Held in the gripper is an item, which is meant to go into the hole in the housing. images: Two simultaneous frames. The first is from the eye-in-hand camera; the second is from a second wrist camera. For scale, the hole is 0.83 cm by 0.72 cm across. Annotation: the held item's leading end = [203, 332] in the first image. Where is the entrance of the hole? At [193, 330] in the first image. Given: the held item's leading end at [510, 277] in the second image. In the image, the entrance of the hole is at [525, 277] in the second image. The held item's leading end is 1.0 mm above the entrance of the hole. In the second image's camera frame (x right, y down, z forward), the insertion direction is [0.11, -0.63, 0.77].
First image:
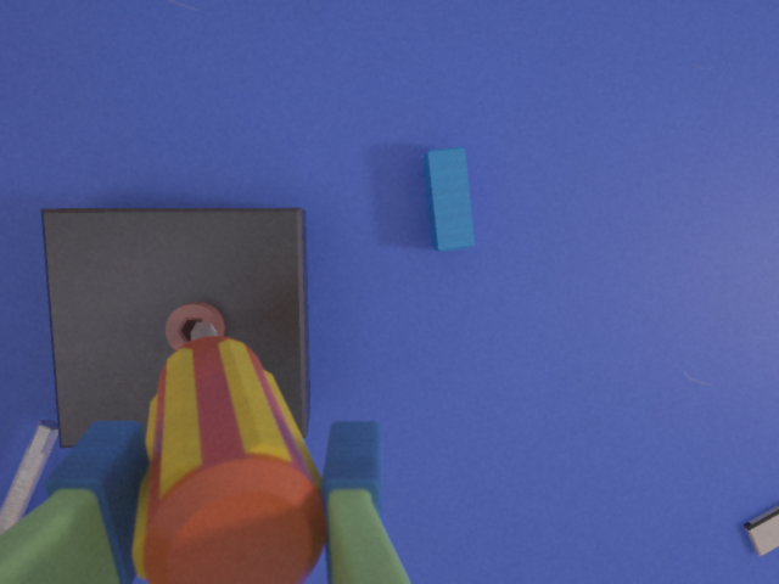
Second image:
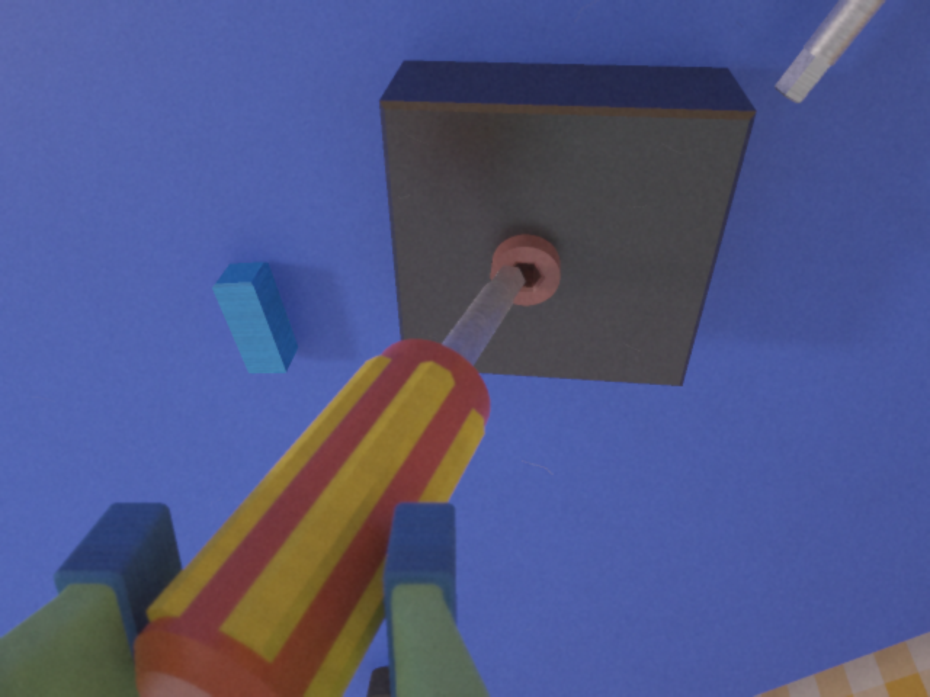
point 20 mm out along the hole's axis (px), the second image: [521, 324]
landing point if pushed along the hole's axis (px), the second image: [511, 275]
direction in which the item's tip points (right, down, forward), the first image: [-0.35, -0.19, 0.92]
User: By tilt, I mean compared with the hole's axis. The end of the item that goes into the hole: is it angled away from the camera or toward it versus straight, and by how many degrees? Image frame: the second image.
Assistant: Away from the camera, 4°
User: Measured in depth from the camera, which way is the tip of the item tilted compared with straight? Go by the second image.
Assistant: Away from the camera
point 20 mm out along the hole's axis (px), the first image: [175, 343]
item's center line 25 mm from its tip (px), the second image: [476, 327]
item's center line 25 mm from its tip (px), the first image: [207, 354]
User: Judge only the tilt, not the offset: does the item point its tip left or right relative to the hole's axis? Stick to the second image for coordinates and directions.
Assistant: right
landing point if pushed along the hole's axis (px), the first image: [204, 331]
